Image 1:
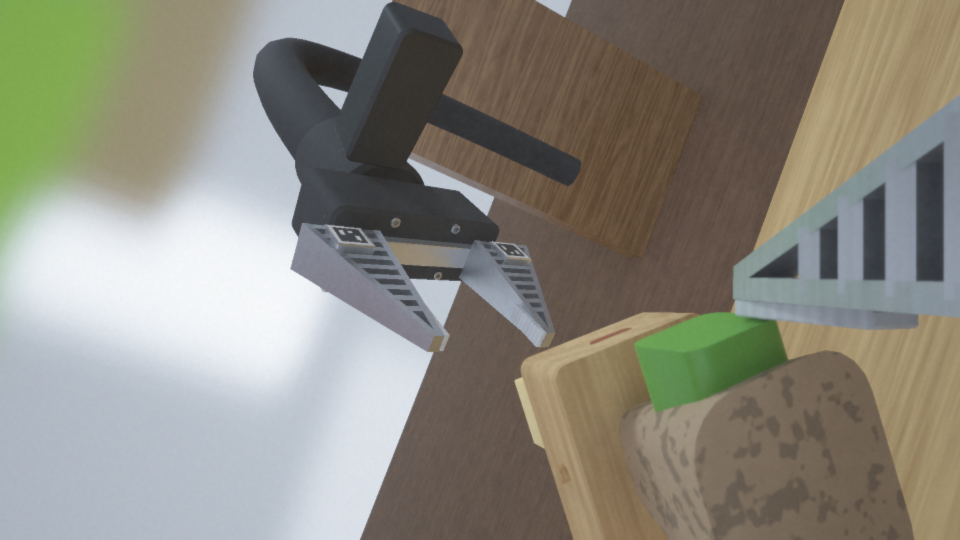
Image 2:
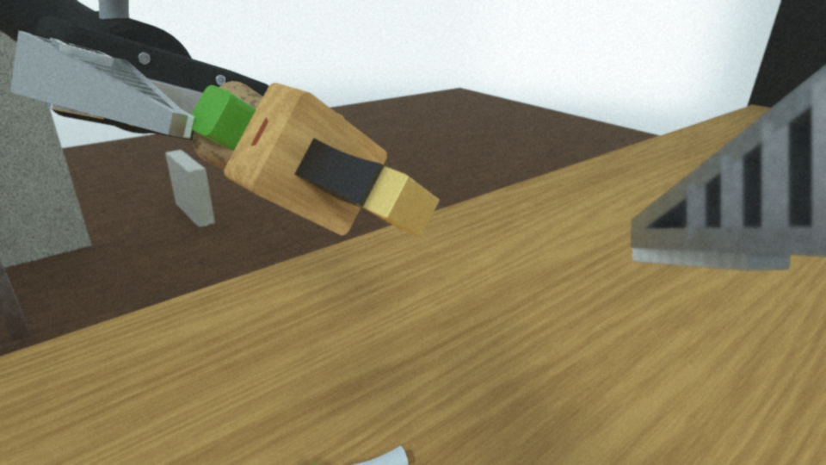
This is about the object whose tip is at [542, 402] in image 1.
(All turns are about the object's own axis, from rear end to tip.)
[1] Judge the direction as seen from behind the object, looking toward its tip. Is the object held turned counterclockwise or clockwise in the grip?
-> counterclockwise

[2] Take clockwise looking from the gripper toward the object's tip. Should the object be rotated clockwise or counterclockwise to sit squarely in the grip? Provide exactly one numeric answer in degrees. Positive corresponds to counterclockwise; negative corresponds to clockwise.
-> -17
